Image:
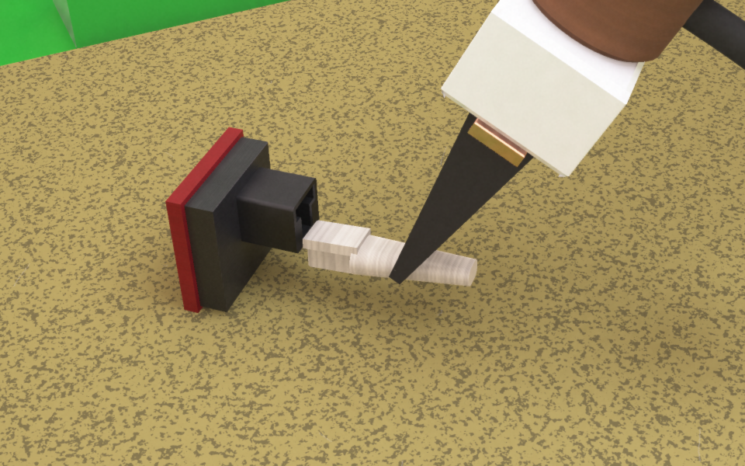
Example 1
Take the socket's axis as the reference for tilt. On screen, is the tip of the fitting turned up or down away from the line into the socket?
down
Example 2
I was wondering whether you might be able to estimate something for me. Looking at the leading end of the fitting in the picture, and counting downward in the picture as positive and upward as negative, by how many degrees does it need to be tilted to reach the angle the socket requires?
-3°
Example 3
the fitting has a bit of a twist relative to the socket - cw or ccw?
cw
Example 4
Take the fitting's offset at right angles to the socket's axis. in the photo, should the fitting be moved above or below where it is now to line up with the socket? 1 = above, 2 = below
1
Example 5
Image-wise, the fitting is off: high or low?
Low
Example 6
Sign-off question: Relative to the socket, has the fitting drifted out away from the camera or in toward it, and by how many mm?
Out away from the camera, 6.5 mm
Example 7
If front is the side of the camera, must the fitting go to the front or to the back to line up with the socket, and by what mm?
To the front, 6.5 mm.
